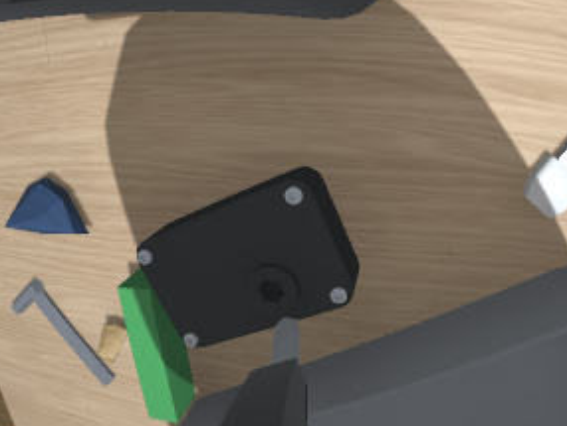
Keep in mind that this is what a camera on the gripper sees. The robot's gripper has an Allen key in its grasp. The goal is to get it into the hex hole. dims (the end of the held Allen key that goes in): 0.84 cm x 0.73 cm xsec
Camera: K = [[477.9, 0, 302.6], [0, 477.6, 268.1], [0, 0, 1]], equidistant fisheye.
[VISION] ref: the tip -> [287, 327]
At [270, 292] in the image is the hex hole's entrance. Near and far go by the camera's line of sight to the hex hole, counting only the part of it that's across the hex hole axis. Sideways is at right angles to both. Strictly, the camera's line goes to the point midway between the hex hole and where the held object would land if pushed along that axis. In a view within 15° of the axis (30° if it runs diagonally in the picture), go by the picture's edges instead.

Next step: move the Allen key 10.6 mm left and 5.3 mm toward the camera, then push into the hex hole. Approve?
No. Swing the Allen key's rear end 7° left and 12° away from the camera, pivoting on its tip. Twist it 5° counterclockwise, as seen from its rear end. Then make that move, and push it straight in.
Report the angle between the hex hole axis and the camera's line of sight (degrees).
31°
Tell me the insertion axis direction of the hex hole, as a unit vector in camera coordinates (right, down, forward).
[0.21, -0.40, 0.89]
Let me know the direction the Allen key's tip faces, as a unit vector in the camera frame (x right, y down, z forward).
[0.00, -0.28, 0.96]
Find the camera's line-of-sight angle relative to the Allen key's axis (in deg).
23°
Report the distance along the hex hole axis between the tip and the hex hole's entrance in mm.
6.1 mm
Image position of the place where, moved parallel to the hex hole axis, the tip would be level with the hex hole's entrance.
[291, 318]
